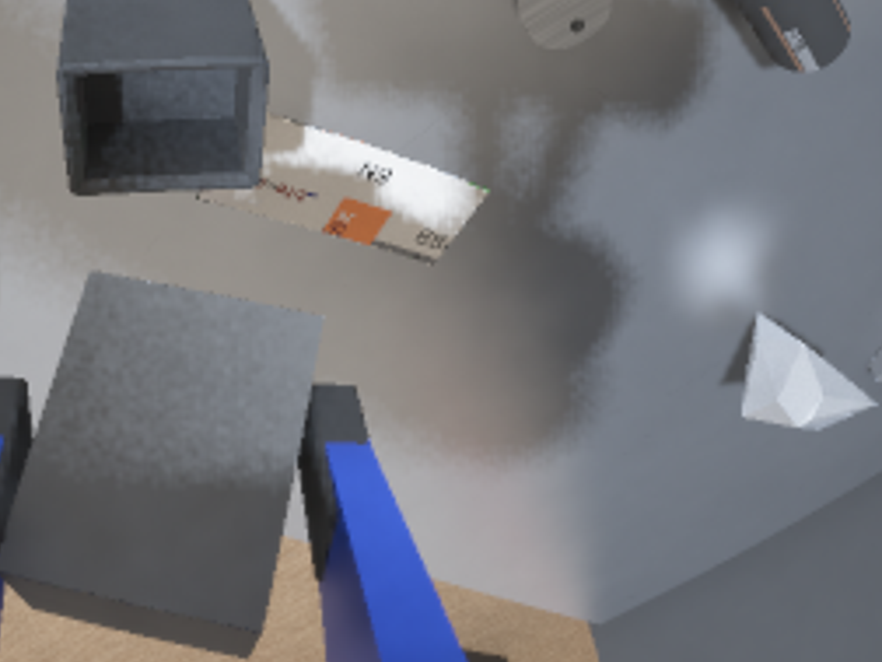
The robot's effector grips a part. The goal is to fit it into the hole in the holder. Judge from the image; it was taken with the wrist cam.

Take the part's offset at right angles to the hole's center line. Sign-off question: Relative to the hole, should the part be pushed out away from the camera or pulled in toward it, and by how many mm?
Out away from the camera, 1.3 mm

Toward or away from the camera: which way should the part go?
Away from the camera

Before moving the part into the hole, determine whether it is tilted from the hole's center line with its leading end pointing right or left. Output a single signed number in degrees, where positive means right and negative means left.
18

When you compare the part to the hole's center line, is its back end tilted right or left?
left

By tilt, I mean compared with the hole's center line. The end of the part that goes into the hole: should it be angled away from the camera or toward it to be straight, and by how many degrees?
Away from the camera, 11°

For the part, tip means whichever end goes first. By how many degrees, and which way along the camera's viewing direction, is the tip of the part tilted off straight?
11° toward the camera

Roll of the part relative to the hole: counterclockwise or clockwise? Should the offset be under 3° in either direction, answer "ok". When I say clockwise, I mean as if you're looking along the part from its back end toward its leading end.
ok

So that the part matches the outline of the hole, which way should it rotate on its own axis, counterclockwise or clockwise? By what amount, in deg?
1° counterclockwise

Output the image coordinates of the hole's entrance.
[164, 130]

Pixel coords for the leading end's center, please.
[204, 336]

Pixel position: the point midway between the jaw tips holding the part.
[165, 414]

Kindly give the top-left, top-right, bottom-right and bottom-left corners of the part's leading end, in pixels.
[90, 270], [324, 315], [301, 394], [105, 354]

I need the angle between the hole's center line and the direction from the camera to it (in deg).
33

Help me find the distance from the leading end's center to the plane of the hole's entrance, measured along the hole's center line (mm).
50.3

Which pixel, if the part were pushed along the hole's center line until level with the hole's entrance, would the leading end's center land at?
[180, 122]

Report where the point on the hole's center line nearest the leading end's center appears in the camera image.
[182, 345]
